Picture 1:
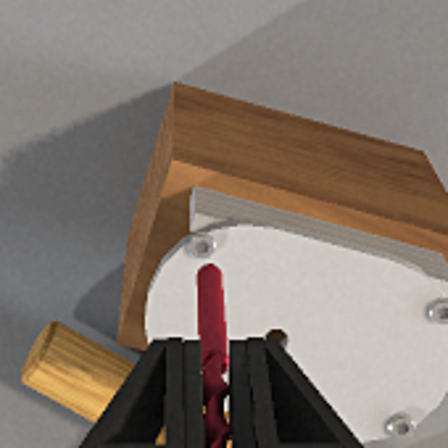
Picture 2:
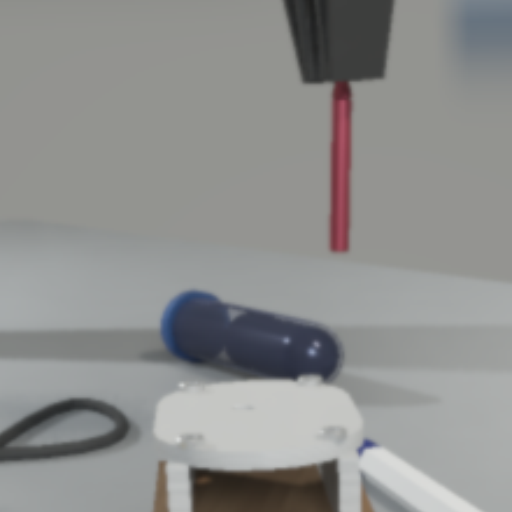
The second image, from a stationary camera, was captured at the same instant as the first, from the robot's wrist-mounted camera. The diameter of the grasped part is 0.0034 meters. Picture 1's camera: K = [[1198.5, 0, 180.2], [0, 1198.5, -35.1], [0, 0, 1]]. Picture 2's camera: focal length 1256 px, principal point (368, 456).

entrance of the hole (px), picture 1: (276, 340)
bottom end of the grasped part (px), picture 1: (209, 274)
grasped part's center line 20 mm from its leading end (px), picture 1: (213, 344)
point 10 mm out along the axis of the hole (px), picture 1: (281, 375)
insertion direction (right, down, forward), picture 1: [0.00, -0.20, 0.98]
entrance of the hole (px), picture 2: (243, 407)
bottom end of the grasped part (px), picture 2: (339, 251)
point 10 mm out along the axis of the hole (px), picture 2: (240, 345)
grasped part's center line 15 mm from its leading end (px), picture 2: (340, 160)
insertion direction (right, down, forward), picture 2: [0.02, 0.97, 0.26]
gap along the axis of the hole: 22.4 mm
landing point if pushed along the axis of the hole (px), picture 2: (342, 381)
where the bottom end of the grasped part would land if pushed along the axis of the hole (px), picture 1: (206, 208)
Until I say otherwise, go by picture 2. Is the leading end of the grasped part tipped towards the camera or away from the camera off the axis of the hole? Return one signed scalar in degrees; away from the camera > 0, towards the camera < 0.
-1
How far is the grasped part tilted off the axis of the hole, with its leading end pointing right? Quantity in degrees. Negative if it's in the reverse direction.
-3
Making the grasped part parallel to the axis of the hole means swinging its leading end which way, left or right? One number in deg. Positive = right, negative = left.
3
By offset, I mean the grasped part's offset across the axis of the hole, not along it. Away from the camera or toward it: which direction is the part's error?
Away from the camera.
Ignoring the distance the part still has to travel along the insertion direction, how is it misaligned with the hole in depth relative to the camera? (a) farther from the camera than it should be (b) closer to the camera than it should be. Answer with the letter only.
a
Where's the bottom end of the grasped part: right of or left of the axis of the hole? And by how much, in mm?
16.7 mm right
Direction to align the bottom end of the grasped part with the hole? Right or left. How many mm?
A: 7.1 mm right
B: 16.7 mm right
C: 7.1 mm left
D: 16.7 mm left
D
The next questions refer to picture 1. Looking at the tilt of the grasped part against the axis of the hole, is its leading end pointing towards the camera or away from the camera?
away
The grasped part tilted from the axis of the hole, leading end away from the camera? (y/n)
yes
